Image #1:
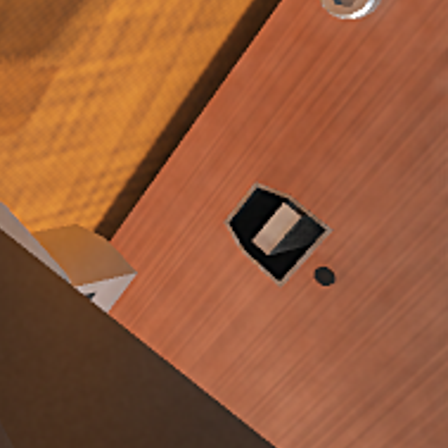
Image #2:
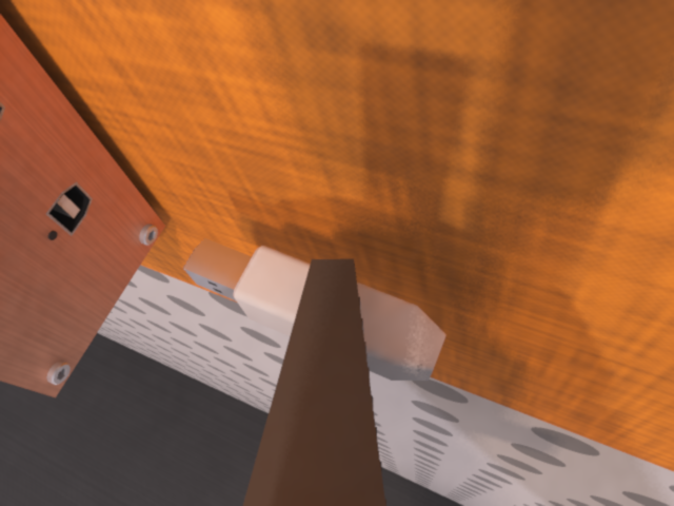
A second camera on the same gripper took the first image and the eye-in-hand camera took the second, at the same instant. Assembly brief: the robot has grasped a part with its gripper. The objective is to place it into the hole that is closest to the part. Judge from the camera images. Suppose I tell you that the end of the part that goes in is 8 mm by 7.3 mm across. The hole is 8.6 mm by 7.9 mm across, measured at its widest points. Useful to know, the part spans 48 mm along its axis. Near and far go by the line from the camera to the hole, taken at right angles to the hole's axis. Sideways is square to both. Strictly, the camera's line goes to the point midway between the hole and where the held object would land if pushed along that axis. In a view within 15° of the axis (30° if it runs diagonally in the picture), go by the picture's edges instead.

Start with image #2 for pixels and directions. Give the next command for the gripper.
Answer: It's lined up and straight, so push it straight in.
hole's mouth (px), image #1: (271, 230)
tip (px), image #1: (91, 270)
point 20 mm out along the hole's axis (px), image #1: (160, 255)
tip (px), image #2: (198, 259)
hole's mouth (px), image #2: (71, 207)
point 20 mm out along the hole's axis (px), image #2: (152, 241)
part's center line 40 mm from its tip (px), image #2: (394, 340)
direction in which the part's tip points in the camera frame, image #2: [-0.91, -0.35, 0.23]
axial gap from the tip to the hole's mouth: 30.6 mm
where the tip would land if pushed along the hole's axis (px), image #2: (72, 207)
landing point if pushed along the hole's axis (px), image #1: (271, 229)
